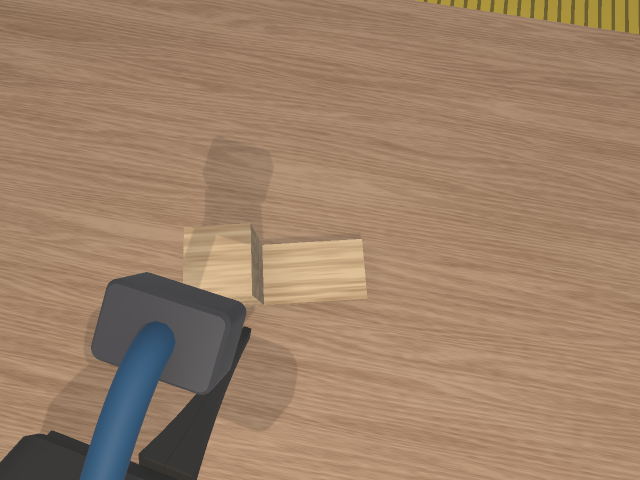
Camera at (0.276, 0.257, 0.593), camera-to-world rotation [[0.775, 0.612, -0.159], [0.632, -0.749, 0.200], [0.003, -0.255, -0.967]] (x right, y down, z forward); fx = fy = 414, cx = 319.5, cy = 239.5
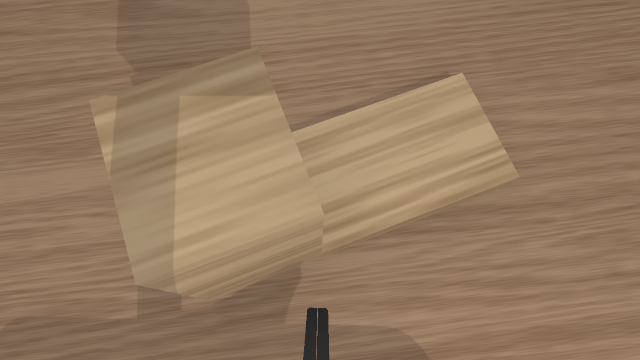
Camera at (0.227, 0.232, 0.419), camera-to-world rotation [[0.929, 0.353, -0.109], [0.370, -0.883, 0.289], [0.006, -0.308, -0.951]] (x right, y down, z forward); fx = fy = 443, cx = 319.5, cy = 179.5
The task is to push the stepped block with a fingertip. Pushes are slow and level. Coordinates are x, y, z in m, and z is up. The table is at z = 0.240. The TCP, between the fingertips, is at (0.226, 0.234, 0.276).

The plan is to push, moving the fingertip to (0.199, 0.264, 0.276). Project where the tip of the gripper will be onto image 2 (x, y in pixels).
(275, 197)

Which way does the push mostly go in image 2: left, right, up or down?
up

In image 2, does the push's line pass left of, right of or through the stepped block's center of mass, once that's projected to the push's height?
Through it

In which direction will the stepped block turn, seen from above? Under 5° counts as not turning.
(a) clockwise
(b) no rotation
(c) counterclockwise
b
